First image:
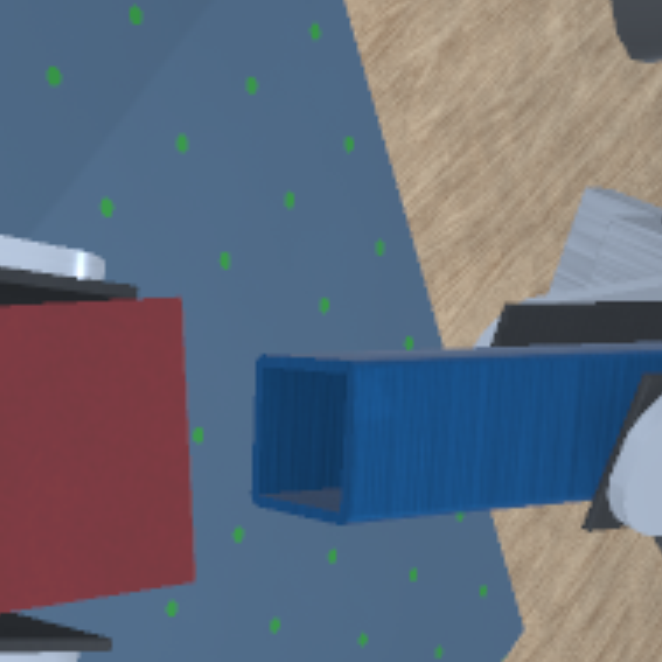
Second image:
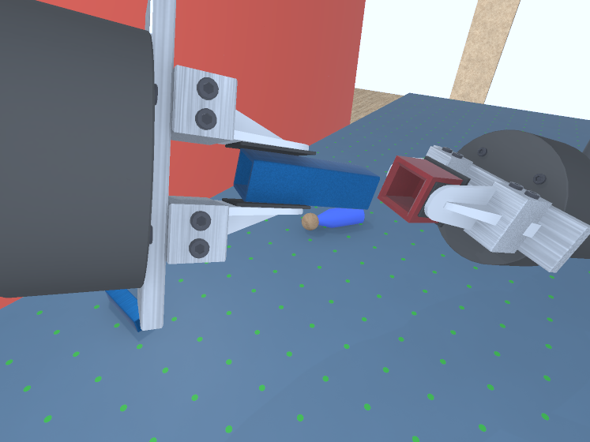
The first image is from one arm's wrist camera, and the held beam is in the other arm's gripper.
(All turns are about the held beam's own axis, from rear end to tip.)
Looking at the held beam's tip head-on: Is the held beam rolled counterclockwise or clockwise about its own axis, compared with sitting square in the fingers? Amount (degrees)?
Counterclockwise, 19°

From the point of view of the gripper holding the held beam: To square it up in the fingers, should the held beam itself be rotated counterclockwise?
Yes

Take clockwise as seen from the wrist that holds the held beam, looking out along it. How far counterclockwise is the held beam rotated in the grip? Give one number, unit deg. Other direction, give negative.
-19
